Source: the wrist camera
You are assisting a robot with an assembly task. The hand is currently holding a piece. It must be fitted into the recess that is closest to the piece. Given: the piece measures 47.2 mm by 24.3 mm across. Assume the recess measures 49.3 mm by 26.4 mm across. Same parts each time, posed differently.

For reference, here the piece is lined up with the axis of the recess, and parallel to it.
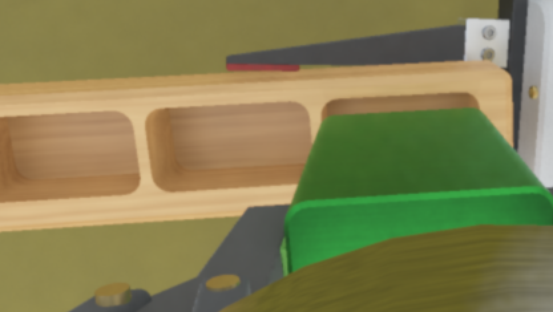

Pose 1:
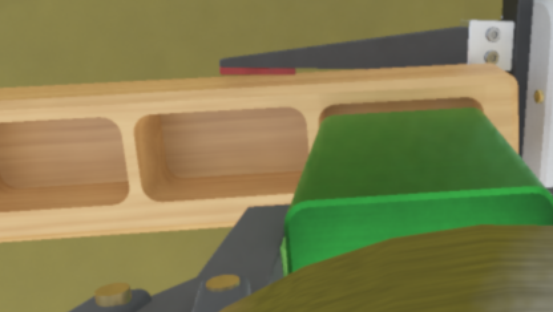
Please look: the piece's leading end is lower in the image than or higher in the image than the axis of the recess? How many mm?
0 mm

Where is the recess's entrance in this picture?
(403, 144)

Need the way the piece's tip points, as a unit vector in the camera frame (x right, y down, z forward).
[-0.09, -0.23, 0.97]
